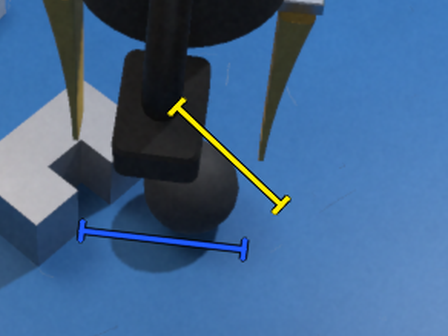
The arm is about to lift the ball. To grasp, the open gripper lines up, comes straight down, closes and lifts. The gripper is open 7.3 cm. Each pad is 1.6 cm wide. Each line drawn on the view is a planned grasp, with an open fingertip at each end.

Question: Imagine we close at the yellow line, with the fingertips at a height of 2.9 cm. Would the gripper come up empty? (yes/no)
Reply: yes
